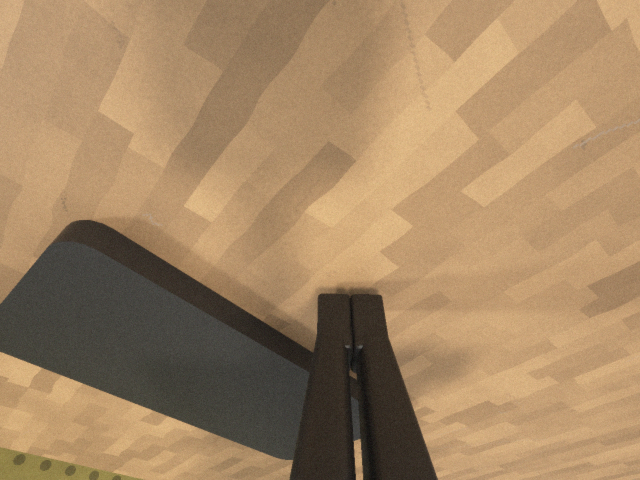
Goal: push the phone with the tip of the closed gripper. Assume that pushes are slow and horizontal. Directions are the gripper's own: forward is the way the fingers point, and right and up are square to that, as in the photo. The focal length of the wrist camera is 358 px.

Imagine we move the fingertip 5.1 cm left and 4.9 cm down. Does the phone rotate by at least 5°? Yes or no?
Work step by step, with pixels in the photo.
The push goes from [348, 307] to [222, 378].
In the photo, it goes mostly left.
The center of mass is at [219, 378].
The push's line passes through the center of mass.
Pushing left, through the center of mass, slides it with almost no turn.
Answer: No
